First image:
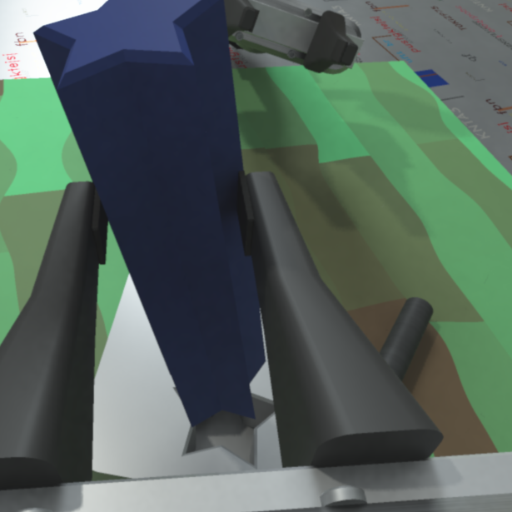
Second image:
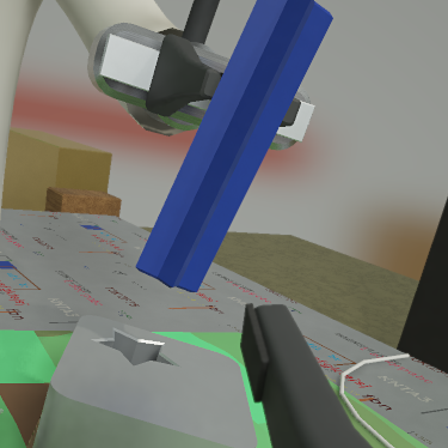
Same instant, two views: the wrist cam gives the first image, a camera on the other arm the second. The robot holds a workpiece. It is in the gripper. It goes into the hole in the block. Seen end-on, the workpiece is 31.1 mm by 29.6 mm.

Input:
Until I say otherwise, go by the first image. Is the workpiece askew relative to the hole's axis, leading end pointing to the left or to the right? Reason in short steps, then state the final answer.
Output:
Leading end at (219, 384)
50 mm back along its center line: (195, 293)
If it were straight, that would be at (223, 286)
The difference has a component of 27.7 px to the left
At about 4.03 px/mm, that's 27.7 / 4.03 = 6.9 mm
Its tail end leans asin(6.9 / 50) = 8° that way, so its leading end points to the right
So: right
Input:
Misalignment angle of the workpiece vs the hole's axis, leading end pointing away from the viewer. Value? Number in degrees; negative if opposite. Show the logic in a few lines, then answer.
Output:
Leading end at (219, 384)
50 mm back along its center line: (195, 293)
If it were straight, that would be at (223, 286)
The difference has a component of 7.2 px toward the viewer
At about 3.22 px/mm, that's 7.2 / 3.22 = 2.2 mm
Its tail end leans asin(2.2 / 50) = 3° that way, so its leading end points away from the viewer
So: 3
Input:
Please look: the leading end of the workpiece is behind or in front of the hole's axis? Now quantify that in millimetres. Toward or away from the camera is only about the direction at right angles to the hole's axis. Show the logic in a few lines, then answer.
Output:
The first image: leading end at (219, 384), hole at (225, 413)
The second image: leading end at (163, 278), hole at (136, 347)
Let g be the gap along the axis, d the offset away from the first image's camera, and s the offset to the right in the first image
s ≈ -2.7 mm
In the first image it looks 8.6 mm out along the axis: 0.42 g + 0.91 d + 0.01 s = 8.6
In the second image it looks 33.0 mm out along the axis: 0.94 g - 0.34 d - 0.04 s = 33.0
Solving: g = 32.9 mm, d = -5.7 mm
So: 5.7 mm in front
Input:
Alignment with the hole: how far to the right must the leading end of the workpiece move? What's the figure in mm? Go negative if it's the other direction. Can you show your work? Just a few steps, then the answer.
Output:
Leading end at (219, 384), hole at (225, 413)
Gap along the axis ≈ 32.9 mm
Pushed straight in, it lands at (217, 428)
Its miss has a component of 7.4 px to the left
Scale that way ≈ 2.77 px/mm
Offset = 7.4 / 2.77 = 2.7 mm
So: 2.7
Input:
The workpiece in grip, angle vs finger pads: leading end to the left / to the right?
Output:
right
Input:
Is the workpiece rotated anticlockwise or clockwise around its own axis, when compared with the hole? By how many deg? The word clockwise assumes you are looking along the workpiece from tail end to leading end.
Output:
14° anticlockwise
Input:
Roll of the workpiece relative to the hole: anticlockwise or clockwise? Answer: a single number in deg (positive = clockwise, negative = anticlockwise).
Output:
-14
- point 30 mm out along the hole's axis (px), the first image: (228, 372)
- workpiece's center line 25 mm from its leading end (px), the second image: (187, 227)
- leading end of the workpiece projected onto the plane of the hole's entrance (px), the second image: (141, 344)
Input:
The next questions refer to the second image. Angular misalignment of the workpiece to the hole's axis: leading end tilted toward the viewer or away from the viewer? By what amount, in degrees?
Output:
4° toward
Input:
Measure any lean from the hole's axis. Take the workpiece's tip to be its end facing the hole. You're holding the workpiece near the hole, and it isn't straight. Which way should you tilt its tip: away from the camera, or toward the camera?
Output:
away
